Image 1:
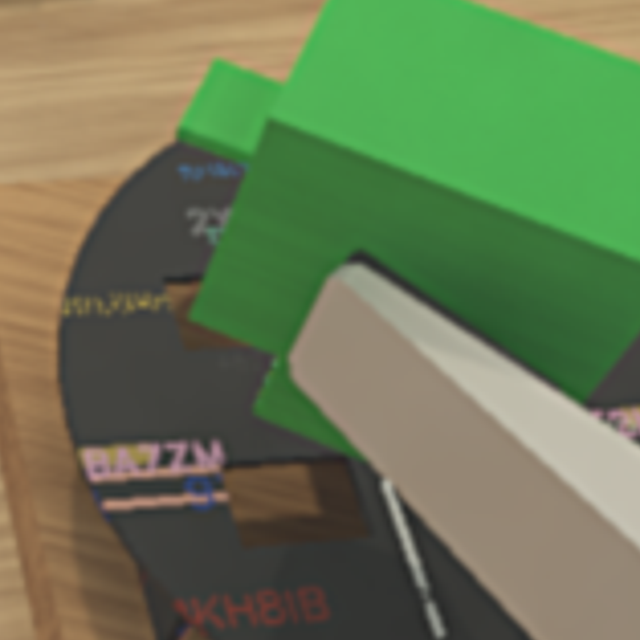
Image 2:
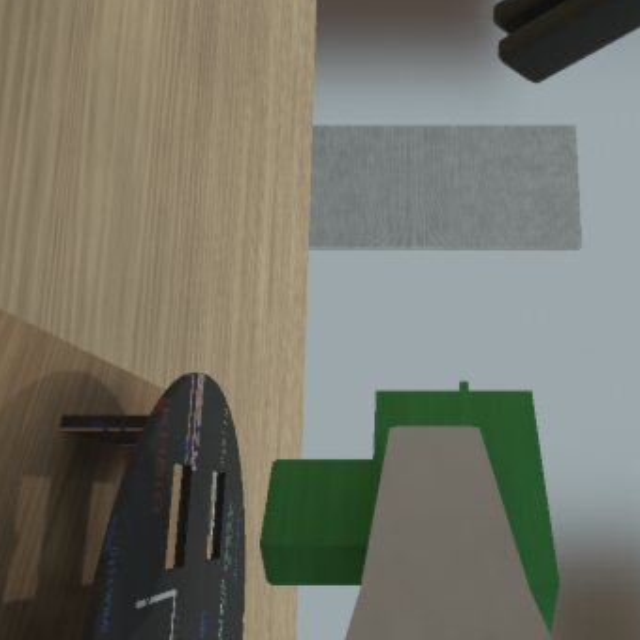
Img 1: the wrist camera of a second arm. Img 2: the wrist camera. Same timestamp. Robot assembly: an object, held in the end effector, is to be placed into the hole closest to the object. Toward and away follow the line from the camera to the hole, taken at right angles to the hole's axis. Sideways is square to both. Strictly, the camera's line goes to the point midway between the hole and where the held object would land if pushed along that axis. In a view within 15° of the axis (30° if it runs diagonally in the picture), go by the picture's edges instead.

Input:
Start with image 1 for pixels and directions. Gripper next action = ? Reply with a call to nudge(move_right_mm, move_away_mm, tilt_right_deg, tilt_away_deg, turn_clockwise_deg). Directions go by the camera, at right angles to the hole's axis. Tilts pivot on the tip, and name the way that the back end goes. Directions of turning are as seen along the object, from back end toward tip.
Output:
nudge(1.7, -3.6, 0, 0, -34)

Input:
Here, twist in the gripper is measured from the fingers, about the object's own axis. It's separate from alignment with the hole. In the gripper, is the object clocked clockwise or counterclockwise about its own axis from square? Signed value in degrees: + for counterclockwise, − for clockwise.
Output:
18
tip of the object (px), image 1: (335, 406)
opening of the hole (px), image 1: (296, 499)
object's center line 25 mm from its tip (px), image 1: (404, 285)
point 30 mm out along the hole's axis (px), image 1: (370, 372)
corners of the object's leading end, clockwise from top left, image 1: (285, 345), (414, 398), (387, 470), (254, 414)
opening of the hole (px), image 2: (179, 515)
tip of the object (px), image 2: (269, 520)
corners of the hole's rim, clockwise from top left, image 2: (174, 461), (192, 465), (183, 567), (165, 572)
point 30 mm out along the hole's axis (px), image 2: (332, 515)
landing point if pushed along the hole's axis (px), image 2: (183, 520)
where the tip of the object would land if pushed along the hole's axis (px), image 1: (295, 476)
